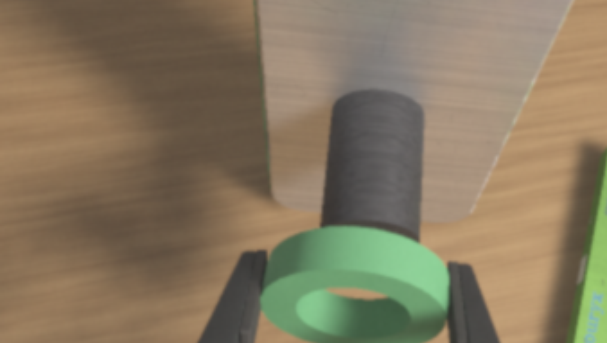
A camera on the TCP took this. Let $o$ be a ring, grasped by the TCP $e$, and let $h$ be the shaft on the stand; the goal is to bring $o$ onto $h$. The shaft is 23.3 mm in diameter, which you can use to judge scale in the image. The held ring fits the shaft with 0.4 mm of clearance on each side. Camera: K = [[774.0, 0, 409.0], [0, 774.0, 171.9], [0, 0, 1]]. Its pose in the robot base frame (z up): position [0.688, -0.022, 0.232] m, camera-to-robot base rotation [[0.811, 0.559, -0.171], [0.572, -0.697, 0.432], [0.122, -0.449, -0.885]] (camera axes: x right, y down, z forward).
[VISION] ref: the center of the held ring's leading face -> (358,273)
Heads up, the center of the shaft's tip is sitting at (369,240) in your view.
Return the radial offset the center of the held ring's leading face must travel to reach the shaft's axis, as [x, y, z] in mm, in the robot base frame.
[1.8, 1.2, -6.3]

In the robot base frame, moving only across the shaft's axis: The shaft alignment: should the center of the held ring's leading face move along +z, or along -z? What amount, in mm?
-z, 6.3 mm

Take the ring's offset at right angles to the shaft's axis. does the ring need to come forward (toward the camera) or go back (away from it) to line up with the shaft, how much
back, 6.4 mm

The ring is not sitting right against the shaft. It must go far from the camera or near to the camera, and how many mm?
Far from the camera, by 6.4 mm.

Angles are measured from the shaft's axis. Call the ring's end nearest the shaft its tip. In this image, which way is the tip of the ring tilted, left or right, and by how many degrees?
Right, 2 degrees

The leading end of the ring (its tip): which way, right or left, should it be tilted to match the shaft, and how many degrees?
Left, 2°

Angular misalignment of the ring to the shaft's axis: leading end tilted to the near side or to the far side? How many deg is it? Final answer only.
far side, 8°

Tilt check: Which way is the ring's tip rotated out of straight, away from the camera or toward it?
The tip is rotated 8° away from the camera.

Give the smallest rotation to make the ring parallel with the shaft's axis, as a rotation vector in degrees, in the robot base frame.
[7, 4, 3]

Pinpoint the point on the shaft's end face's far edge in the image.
(367,258)

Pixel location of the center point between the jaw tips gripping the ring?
(357,268)

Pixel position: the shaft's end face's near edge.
(371,220)

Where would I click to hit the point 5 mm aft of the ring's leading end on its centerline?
(356,294)

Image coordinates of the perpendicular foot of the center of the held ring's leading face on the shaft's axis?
(366,283)

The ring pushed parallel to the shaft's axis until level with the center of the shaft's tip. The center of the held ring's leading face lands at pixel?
(361,229)
